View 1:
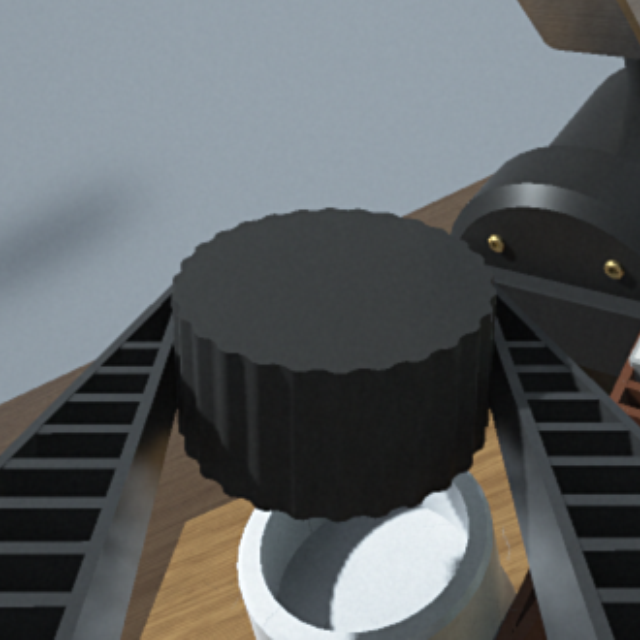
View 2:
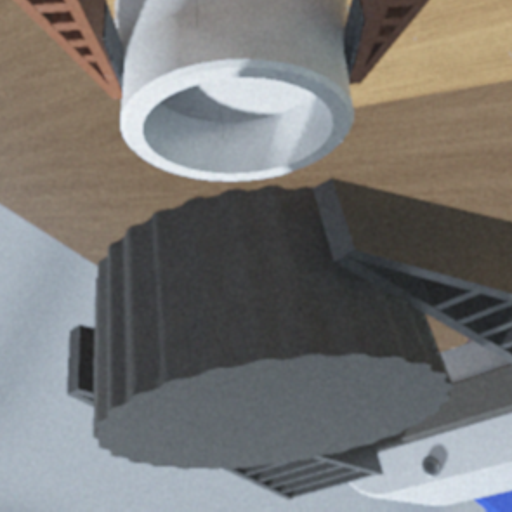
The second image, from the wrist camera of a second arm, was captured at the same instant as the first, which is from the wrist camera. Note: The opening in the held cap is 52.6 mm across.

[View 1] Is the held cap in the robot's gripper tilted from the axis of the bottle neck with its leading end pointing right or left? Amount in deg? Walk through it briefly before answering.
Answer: Leading end at (333, 403)
20 mm back along its center line: (334, 308)
If it were straight, that would be at (312, 315)
The difference has a component of 23.2 px right
At about 5.55 px/mm, that's 23.2 / 5.55 = 4.2 mm
Its tail end leans asin(4.2 / 20) = 12° that way, so its leading end points left
Final answer: Left, 12 degrees

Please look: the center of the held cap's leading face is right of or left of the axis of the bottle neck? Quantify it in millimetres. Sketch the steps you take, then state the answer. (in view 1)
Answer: Leading end at (333, 403), bottle neck at (363, 530)
Gap along the axis ≈ 31.7 mm
Pushed straight on, it lands at (365, 530)
Its miss has a component of 2.3 px right
Scale that way ≈ 5.05 px/mm
Offset = 2.3 / 5.05 = 0.5 mm
Final answer: Right, 0.5 mm

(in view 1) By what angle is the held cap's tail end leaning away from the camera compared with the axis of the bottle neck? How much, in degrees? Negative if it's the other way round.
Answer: 2
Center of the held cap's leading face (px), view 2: (245, 273)
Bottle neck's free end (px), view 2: (236, 132)
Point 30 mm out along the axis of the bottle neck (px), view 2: (243, 265)
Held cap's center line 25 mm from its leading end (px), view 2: (269, 412)
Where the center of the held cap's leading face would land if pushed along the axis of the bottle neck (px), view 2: (237, 131)

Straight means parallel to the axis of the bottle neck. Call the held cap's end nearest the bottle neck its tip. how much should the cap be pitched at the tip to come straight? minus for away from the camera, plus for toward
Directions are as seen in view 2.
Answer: +10°
